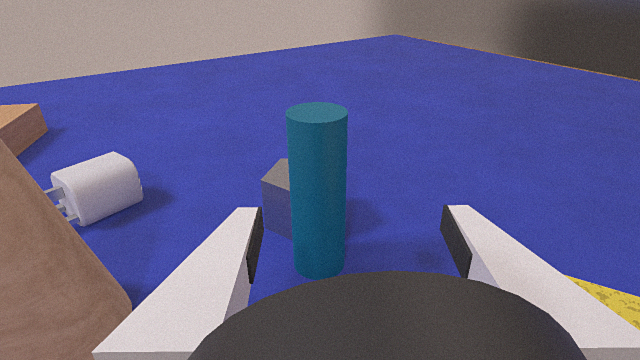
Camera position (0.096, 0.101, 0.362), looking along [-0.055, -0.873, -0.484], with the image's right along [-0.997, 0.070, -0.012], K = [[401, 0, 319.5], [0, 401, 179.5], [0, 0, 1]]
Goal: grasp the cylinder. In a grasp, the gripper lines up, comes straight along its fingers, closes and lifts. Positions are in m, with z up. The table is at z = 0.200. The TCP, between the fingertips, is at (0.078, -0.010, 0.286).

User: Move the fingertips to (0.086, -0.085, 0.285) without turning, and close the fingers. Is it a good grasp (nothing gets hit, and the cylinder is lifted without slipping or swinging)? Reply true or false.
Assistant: true

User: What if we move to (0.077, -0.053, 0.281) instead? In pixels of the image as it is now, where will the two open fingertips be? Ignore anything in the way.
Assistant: (271, 172) and (408, 170)

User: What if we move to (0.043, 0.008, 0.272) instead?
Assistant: (374, 280) and (562, 278)
